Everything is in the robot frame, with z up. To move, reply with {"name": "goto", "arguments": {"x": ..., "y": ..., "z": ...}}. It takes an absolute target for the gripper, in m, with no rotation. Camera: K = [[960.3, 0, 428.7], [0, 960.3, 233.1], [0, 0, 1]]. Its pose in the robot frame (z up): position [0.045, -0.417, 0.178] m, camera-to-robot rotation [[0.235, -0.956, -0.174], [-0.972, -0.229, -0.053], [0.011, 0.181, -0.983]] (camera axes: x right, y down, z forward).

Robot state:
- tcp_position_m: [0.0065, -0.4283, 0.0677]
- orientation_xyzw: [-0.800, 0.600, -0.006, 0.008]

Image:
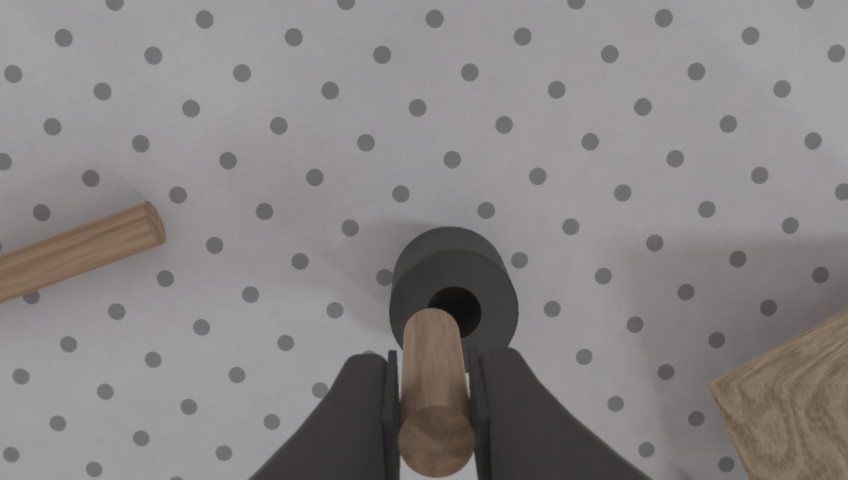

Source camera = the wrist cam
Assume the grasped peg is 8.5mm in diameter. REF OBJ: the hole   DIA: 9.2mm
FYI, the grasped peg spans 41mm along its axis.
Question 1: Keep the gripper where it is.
{"name": "goto", "arguments": {"x": 0.0065, "y": -0.4283, "z": 0.0677}}
